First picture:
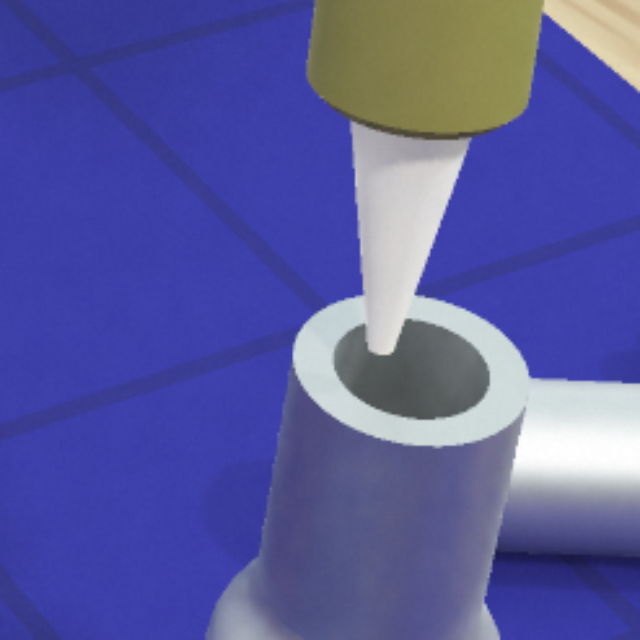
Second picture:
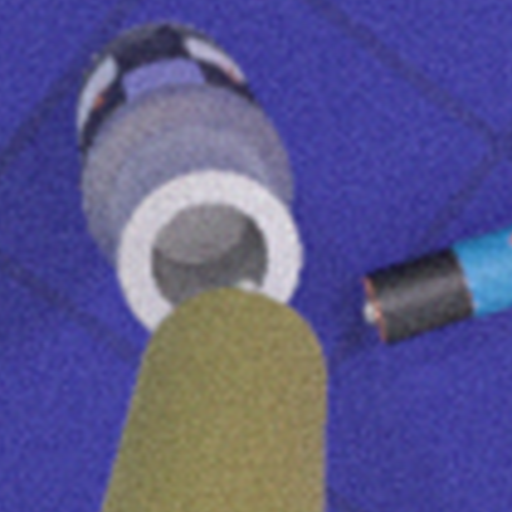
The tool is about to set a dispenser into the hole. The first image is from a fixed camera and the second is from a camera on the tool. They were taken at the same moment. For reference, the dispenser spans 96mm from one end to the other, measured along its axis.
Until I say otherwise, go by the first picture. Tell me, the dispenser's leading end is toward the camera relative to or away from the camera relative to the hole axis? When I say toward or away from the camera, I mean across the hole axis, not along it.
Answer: toward
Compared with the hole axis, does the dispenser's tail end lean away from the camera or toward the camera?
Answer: away
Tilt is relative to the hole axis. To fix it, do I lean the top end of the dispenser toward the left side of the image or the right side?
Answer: Right side
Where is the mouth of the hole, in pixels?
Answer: [411, 367]
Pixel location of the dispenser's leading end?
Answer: [380, 348]
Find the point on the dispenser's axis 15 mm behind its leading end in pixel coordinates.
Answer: [407, 158]
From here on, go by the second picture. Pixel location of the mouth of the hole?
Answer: [209, 260]
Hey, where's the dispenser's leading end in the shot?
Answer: [245, 289]
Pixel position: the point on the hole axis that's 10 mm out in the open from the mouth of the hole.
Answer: [219, 290]
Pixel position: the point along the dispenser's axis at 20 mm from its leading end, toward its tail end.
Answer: [233, 373]
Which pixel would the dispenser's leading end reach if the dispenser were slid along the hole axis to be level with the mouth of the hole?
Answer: [242, 279]
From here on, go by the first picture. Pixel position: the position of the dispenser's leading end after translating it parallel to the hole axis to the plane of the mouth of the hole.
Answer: [373, 384]
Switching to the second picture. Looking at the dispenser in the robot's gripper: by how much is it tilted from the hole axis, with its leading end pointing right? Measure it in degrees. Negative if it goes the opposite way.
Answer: 9
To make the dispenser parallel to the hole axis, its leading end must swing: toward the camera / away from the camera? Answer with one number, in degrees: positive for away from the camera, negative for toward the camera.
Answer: 1
